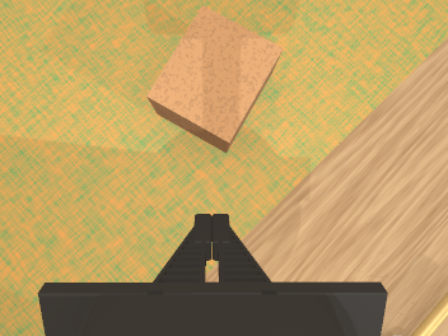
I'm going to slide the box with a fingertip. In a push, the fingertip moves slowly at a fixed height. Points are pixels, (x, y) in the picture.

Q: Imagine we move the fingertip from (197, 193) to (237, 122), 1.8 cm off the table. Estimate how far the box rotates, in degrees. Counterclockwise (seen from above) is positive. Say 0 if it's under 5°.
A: 21
